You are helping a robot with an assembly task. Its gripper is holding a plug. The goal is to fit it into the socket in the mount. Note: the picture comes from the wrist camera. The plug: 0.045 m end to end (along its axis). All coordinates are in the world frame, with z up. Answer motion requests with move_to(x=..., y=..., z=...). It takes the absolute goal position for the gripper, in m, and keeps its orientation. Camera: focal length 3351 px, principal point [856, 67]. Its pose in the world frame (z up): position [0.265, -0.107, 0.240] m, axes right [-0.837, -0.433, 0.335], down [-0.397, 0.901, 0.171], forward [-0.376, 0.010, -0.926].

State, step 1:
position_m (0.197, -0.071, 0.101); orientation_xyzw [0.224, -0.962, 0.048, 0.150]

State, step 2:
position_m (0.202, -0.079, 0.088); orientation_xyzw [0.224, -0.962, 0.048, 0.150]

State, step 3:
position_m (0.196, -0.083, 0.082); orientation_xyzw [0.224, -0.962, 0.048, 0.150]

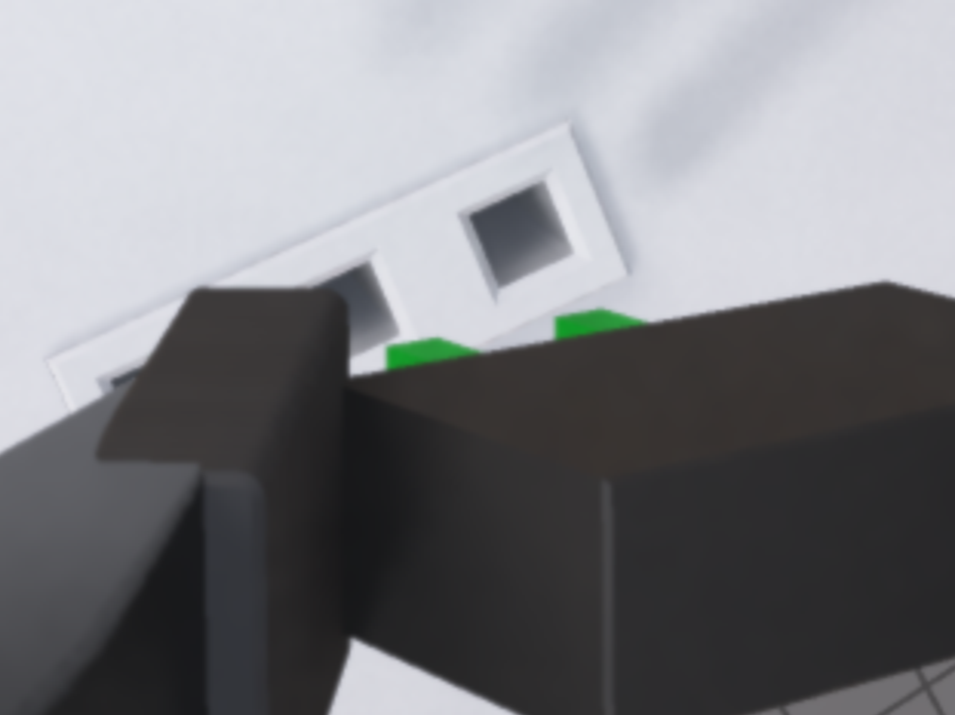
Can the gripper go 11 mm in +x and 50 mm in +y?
move_to(x=0.207, y=-0.033, z=0.082)
